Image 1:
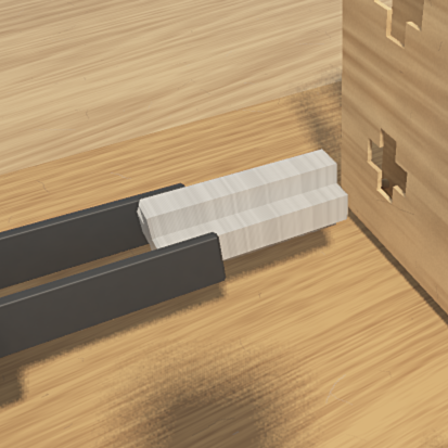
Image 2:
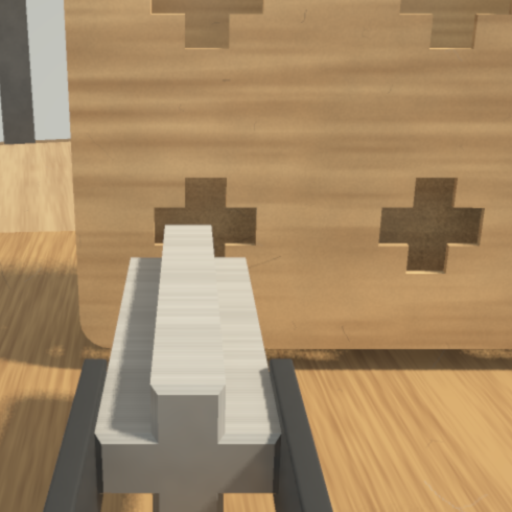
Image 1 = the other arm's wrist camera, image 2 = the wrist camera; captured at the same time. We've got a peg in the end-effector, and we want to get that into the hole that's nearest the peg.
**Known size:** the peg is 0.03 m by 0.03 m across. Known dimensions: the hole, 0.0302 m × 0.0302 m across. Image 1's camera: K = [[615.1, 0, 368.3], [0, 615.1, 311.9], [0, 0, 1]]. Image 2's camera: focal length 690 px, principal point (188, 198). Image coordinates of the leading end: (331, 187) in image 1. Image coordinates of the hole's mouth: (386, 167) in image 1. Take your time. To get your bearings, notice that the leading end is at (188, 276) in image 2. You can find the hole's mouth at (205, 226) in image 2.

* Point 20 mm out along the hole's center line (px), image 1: (344, 179)
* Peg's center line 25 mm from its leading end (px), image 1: (276, 204)
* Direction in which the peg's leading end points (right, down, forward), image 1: [0.86, -0.35, 0.38]
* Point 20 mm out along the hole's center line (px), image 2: (207, 252)
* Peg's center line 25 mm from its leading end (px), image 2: (188, 320)
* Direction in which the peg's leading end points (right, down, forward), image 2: [0.00, -0.30, 0.95]
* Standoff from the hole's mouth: 23.2 mm
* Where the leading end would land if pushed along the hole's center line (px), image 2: (188, 244)
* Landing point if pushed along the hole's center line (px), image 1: (379, 172)
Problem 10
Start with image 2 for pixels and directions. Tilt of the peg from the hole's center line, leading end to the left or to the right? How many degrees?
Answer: 0 deg
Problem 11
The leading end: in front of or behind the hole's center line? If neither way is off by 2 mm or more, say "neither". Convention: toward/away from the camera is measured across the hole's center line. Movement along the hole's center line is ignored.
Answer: Behind
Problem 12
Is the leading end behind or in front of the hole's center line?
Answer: Behind
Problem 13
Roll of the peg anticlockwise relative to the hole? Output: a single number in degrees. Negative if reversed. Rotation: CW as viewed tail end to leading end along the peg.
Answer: 0
